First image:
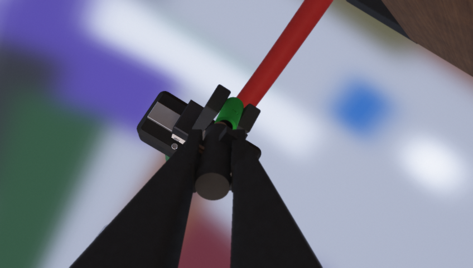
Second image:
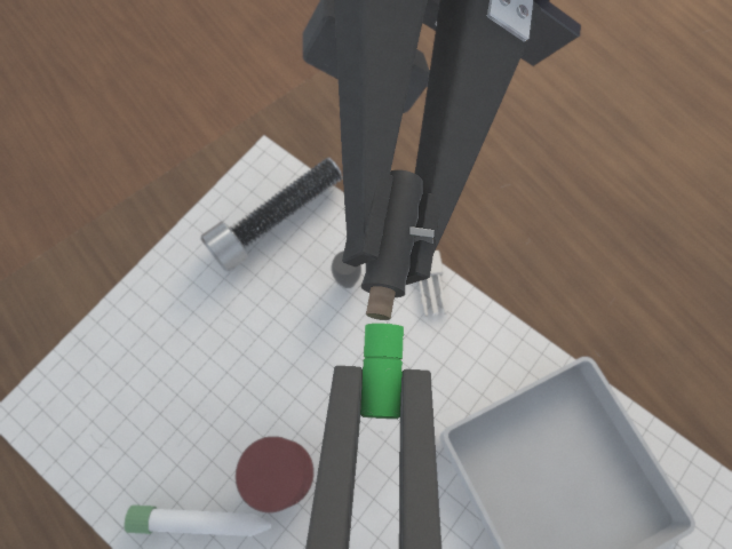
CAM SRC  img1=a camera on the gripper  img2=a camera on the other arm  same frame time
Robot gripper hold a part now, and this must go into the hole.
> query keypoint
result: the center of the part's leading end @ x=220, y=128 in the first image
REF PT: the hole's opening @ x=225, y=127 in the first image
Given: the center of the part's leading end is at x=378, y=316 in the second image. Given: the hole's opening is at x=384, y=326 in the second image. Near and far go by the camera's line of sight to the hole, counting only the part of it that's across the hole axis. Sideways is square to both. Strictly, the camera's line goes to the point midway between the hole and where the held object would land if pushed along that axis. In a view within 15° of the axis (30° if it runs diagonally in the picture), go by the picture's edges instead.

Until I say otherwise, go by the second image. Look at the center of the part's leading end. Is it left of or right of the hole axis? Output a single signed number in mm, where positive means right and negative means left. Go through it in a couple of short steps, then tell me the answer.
Tip at x=378, y=316, hole at x=384, y=326
Gap along the axis ≈ 2.4 mm
Pushed straight in, it lands at x=377, y=325
Its miss has a component of 6.7 px left
Scale that way ≈ 3.73 px/mm
Offset = 6.7 / 3.73 = 1.8 mm
Answer: -1.8
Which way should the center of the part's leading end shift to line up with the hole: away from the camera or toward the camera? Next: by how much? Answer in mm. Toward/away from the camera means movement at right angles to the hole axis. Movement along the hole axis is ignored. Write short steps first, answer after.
The second image: tip at x=378, y=316, hole at x=384, y=326
The first image: tip at x=220, y=128, hole at x=225, y=127
Let g be the gap along the axis, d the offset away from the second image's camera, and s the offset to the right in the second image
s ≈ -1.8 mm
In the second image it looks 2.4 mm out along the axis: 0.99 g - 0.14 d = 2.4
In the first image it looks 1.3 mm out along the axis: 0.5 g - 0.85 d + 0.14 s = 1.3
Solving: g = 2.4 mm, d = -0.4 mm
Answer: 0.4 mm away
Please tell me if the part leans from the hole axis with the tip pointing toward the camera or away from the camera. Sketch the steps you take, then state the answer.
Tip at x=378, y=316
30 mm back along its center line: x=396, y=216
If it were straight, that would be at x=383, y=211
The difference has a component of 3.0 px away from the camera
At about 1.19 px/mm, that's 3.0 / 1.19 = 2.5 mm
Its rear end leans asin(2.5 / 30) = 5° that way, so its tip points toward the camera
Answer: toward
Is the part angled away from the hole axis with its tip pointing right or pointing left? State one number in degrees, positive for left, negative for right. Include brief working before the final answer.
Tip at x=378, y=316
30 mm back along its center line: x=396, y=216
If it were straight, that would be at x=383, y=211
The difference has a component of 13.4 px right
At about 3.53 px/mm, that's 13.4 / 3.53 = 3.8 mm
Its rear end leans asin(3.8 / 30) = 7° that way, so its tip points left
Answer: +7
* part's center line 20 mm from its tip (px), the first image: x=216, y=151
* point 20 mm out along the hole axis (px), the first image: x=215, y=150
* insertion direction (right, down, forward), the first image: [0.15, -0.48, 0.86]
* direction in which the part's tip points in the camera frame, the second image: [-0.18, 0.94, -0.30]
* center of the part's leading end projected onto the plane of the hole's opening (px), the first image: x=221, y=125
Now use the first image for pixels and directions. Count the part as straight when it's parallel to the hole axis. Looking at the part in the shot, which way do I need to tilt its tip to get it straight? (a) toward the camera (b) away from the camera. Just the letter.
a
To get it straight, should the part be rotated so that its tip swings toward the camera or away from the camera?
Toward the camera
